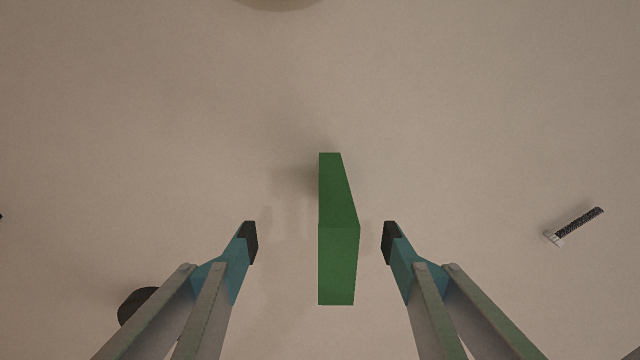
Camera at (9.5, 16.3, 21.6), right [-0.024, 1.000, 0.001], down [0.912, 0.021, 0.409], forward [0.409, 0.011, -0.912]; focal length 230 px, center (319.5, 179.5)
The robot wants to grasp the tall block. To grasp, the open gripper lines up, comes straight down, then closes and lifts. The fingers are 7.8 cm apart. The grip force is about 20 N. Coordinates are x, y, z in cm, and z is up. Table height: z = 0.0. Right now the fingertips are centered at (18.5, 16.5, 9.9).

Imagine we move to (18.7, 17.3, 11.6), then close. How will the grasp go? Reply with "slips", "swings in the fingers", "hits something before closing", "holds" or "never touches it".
holds
